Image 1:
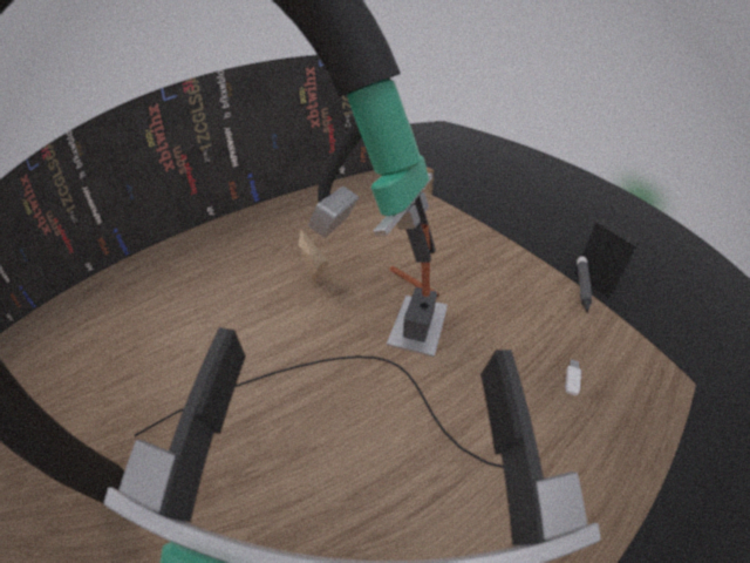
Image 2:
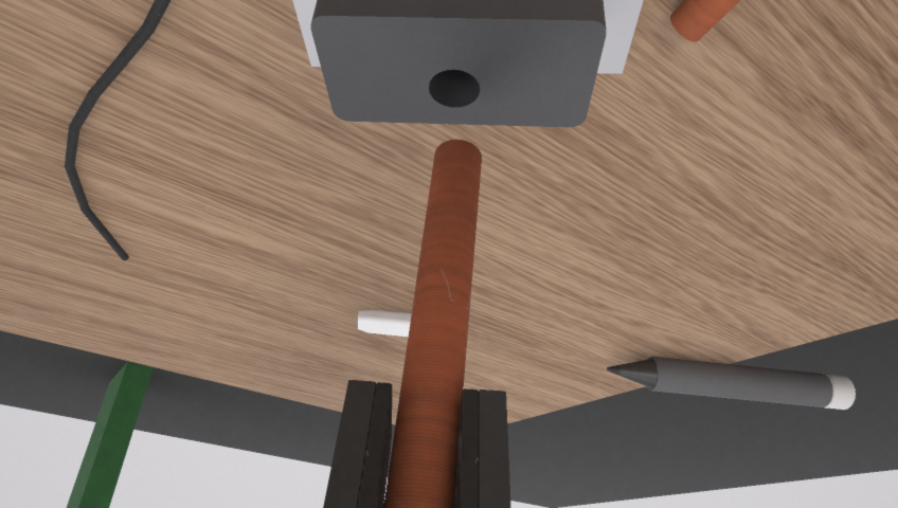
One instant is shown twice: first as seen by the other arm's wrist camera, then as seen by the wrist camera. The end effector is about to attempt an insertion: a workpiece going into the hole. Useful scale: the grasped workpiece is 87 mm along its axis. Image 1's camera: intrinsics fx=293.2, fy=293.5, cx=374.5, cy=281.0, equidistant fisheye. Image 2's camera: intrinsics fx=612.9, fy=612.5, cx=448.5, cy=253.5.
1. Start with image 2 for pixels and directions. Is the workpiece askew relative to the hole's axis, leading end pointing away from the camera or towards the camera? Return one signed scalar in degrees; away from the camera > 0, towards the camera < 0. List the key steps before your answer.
If it were straight, the workpiece would be seen about 51° from end-on
It's seen about 45° from end-on
Its back end leans 51 - 45 = 6° towards the camera, so its leading end points away from the camera
Answer: 6

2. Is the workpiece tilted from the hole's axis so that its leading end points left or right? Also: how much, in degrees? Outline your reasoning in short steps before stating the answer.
Leading end at [458, 156]
50 mm back along its center line: [431, 398]
If it were straight, that would be at [441, 410]
The difference has a component of 11.7 px left
At about 6.63 px/mm, that's 11.7 / 6.63 = 1.8 mm
Its back end leans asin(1.8 / 50) = 2° that way, so its leading end points right
Answer: Right, 2°

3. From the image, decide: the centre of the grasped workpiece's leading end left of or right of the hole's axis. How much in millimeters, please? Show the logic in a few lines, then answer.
Leading end at [458, 156], hole at [454, 89]
Gap along the axis ≈ 17.7 mm
Pushed straight in, it lands at [462, 90]
Its miss has a component of 8.3 px right
Scale that way ≈ 4.77 px/mm
Offset = 8.3 / 4.77 = 1.7 mm
Answer: Right, 1.7 mm

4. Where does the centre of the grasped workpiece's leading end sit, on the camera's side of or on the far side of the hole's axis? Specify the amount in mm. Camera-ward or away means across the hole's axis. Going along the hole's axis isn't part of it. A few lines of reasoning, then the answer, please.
Image 2: leading end at [458, 156], hole at [454, 89]
Image 1: leading end at [426, 293], hole at [424, 305]
Let g be the gap along the axis, d the offset away from image 2's camera, and s the offset to the right in image 2
s ≈ 1.7 mm
In image 2 it looks 12.7 mm out along the axis: 0.7 g + 0.71 d - 0.01 s = 12.7
In image 1 it looks 0.6 mm across the axis (right is positive): 0.98 d + 0.2 s = 0.6
Solving: g = 17.9 mm, d = 0.3 mm
Answer: Far side, 0.3 mm
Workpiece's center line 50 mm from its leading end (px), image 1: [425, 257]
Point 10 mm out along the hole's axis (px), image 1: [424, 299]
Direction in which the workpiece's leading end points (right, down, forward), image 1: [0.13, 0.75, 0.65]
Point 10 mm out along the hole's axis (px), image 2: [451, 125]
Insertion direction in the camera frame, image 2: [0.06, -0.86, 0.50]
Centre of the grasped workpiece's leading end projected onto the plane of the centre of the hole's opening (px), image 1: [424, 304]
